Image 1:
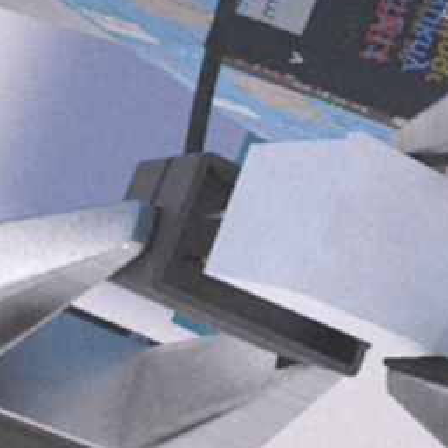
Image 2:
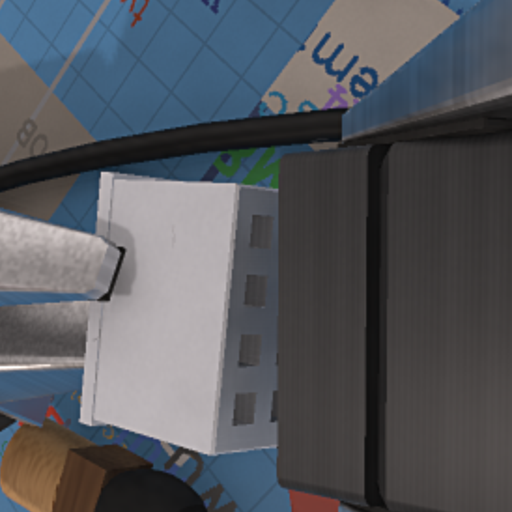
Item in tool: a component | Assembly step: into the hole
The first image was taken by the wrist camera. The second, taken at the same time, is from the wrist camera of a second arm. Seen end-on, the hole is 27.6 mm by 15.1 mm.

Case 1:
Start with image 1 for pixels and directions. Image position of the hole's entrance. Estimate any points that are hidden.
x=282, y=267
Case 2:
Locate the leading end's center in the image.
x=324, y=252
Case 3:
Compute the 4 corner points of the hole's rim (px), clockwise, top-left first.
x=209, y=161, x=394, y=254, x=351, y=367, x=160, y=281
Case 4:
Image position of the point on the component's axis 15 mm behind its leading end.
x=416, y=265
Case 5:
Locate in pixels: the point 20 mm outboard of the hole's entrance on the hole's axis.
x=379, y=279
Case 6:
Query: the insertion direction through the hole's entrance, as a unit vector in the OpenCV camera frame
[-0.32, -0.01, 0.95]
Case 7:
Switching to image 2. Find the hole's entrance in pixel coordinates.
x=336, y=318
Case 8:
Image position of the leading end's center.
x=271, y=321
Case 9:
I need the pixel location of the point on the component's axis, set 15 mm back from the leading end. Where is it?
x=166, y=303
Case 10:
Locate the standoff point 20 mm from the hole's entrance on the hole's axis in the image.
x=181, y=310
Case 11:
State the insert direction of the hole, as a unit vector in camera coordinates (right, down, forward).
[0.63, 0.02, -0.77]
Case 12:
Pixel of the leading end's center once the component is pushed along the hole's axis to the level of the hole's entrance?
x=349, y=325
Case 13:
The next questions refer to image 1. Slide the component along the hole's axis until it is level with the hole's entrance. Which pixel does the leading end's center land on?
x=283, y=249
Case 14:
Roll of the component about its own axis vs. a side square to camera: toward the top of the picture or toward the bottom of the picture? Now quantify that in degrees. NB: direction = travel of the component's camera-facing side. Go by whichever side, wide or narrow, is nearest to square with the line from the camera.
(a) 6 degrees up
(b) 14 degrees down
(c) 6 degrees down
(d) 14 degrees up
d
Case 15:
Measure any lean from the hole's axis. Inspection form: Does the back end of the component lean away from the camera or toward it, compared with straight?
The back end leans 5° away from the camera.
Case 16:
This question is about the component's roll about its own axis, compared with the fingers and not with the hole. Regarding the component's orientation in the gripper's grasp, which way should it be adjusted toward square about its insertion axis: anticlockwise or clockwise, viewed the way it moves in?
Anticlockwise
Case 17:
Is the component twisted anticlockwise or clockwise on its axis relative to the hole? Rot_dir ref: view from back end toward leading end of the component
Anticlockwise
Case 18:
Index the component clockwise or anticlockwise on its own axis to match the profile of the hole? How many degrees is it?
Clockwise, 2 degrees
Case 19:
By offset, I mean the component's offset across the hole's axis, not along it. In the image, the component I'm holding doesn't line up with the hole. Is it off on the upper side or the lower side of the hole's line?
upper
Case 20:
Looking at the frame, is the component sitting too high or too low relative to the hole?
Too high
